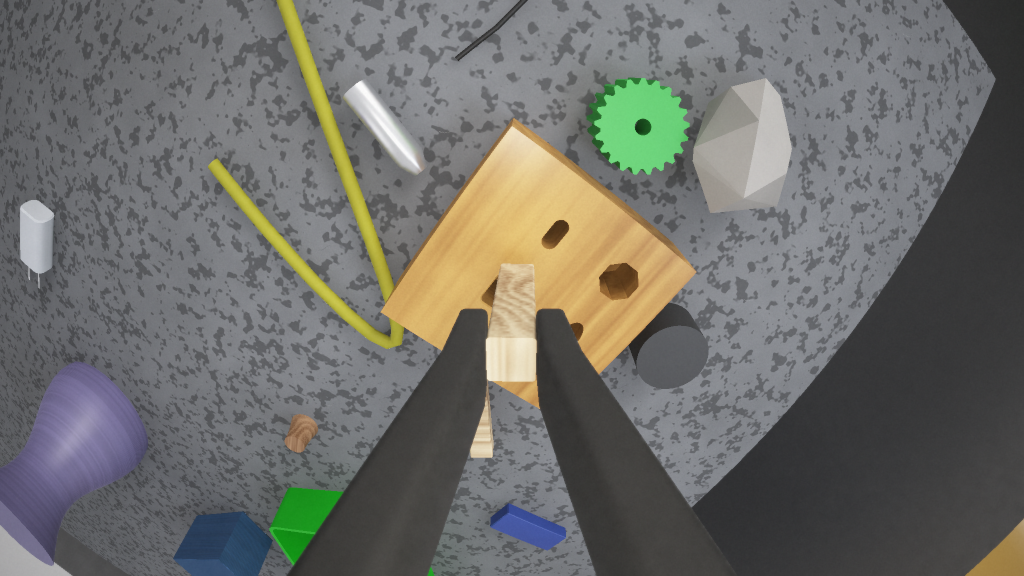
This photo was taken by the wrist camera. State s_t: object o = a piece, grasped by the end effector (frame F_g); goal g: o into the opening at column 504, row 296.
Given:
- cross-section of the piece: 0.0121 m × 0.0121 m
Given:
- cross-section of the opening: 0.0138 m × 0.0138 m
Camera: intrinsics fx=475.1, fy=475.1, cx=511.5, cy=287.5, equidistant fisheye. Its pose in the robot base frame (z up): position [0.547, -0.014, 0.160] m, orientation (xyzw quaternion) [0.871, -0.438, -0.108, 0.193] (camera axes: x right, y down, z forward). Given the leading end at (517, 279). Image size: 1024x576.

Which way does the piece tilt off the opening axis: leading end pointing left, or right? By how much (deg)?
1 degree right

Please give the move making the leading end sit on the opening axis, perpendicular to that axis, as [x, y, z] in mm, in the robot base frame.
[-11.0, -2.1, 0.0]

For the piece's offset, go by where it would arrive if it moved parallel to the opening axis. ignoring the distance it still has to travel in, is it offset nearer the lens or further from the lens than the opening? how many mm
nearer the lens, 10 mm

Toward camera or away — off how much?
10 mm toward the camera.

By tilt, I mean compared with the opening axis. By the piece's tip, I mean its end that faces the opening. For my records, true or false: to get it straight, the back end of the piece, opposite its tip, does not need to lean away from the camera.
False

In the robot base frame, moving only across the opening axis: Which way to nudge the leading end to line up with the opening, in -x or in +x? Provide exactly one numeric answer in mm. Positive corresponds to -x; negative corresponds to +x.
11

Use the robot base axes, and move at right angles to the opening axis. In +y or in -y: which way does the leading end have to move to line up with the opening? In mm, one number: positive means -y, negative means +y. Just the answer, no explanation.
2

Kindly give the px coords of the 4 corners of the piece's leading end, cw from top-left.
(500, 263), (534, 264), (533, 295), (500, 295)

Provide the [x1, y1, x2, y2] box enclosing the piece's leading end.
[500, 263, 534, 295]

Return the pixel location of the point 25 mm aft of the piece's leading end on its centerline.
(515, 306)

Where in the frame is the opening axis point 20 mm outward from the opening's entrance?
(502, 322)

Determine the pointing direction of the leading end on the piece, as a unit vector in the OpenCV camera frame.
[0.03, -0.34, 0.94]

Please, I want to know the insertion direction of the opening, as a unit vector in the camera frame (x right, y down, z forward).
[0.02, -0.43, 0.90]

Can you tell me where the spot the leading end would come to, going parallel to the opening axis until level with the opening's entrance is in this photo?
(517, 272)

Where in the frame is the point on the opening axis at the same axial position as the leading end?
(503, 304)
